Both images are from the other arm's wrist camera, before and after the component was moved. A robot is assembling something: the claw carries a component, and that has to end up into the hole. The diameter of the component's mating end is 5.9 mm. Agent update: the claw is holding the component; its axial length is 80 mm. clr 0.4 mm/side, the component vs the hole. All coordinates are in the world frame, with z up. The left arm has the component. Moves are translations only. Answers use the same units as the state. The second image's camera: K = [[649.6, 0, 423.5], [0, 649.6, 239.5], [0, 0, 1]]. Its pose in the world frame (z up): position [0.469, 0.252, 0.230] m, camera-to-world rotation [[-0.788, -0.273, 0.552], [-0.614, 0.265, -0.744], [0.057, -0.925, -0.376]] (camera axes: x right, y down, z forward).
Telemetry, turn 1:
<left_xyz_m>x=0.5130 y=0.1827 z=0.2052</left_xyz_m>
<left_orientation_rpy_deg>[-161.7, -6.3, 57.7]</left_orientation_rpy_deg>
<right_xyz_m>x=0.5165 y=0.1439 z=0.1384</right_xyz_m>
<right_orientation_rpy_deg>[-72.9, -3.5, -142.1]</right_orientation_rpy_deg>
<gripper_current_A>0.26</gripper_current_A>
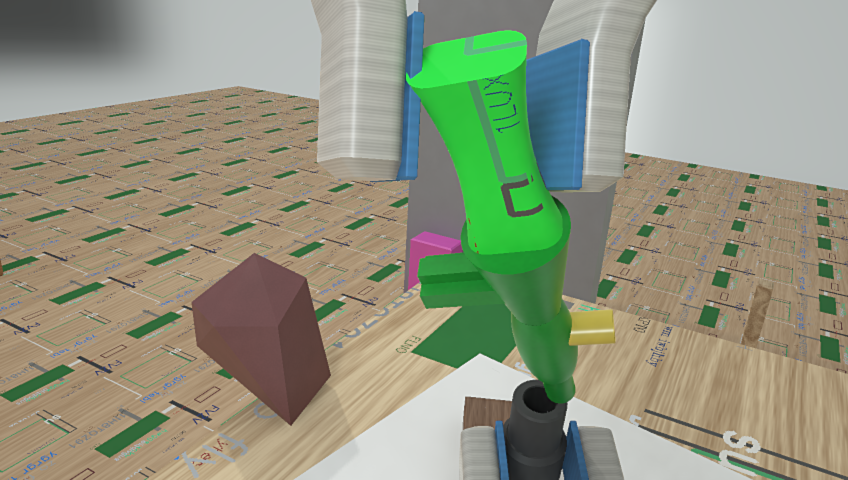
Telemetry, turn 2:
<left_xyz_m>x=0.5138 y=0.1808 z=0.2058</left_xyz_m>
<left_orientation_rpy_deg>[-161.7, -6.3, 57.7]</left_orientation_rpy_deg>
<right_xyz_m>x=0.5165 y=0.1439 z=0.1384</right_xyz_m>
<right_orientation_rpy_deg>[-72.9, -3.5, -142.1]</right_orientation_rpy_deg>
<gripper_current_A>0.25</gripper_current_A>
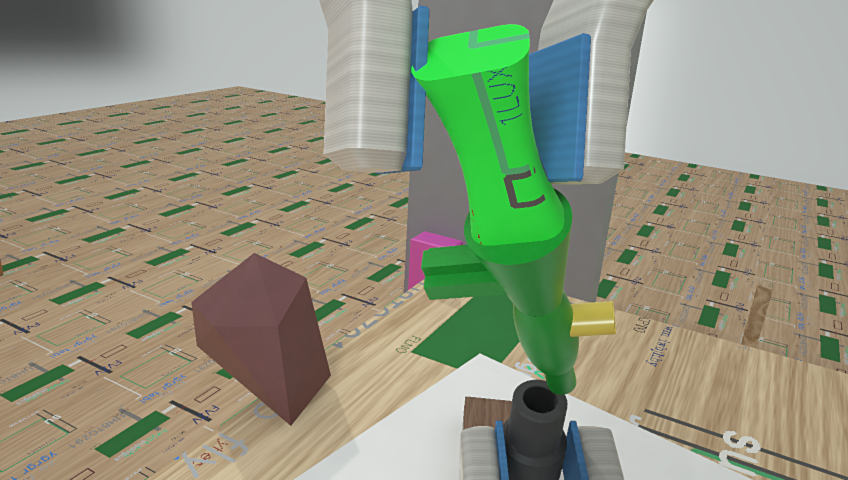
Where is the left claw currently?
x=0.5138 y=0.1808 z=0.2058
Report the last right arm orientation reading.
[-72.9, -3.5, -142.1]
